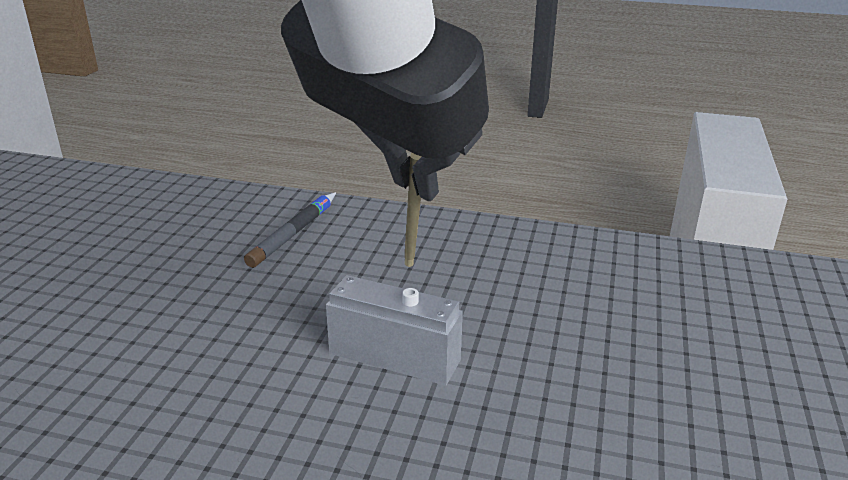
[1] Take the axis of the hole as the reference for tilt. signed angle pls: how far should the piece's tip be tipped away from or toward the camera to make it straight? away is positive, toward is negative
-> -12.4°
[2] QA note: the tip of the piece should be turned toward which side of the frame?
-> Right
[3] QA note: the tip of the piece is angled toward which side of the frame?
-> Left
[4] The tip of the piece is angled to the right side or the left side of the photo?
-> It is angled to the left side.
